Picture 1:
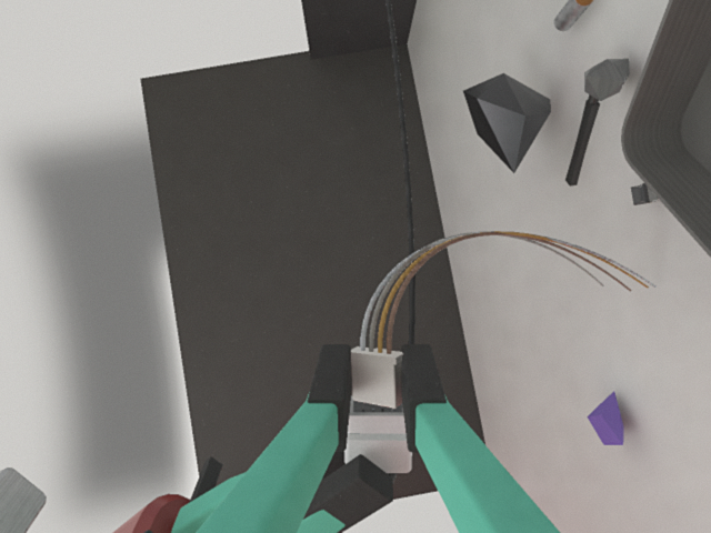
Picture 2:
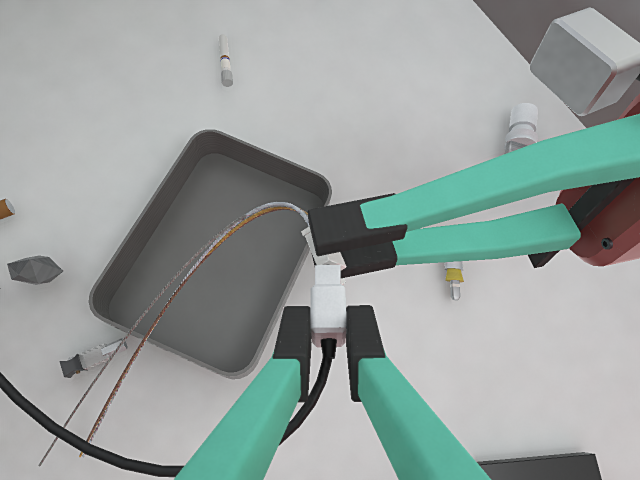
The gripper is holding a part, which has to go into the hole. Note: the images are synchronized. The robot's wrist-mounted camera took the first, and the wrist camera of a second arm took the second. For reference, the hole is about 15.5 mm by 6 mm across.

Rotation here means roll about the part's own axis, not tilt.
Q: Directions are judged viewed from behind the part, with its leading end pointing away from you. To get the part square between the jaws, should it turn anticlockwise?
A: yes
